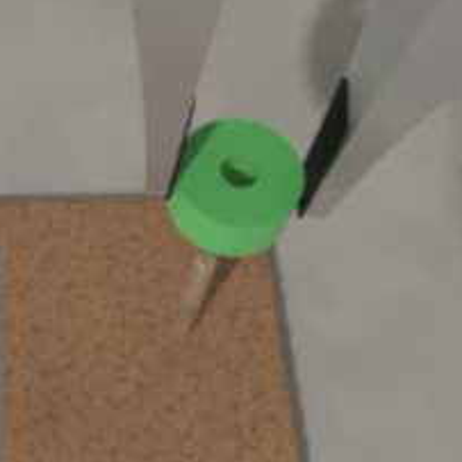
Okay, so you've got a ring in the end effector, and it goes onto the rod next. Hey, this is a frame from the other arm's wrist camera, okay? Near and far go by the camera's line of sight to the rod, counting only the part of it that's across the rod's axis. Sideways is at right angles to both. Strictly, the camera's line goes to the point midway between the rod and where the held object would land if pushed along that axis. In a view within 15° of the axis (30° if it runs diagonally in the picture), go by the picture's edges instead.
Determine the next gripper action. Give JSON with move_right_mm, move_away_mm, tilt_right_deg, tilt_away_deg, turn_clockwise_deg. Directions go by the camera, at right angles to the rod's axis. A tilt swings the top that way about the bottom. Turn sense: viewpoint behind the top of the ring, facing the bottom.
{"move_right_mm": -0.2, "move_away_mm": 0.9, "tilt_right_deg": 0, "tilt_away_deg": 0, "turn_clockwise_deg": 0}
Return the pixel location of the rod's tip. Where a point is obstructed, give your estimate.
(207, 258)
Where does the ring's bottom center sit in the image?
(228, 202)
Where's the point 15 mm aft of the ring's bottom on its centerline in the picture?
(239, 173)
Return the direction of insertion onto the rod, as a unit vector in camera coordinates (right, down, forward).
[0.01, 0.48, 0.87]
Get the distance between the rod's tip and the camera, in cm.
32.4 cm
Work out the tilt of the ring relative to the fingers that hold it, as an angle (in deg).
0°
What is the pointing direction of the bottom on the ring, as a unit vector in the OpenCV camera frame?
[0.01, 0.49, 0.87]
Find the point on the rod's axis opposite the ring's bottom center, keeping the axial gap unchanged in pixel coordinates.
(229, 199)
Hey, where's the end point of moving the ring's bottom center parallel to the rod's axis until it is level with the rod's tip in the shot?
(207, 261)
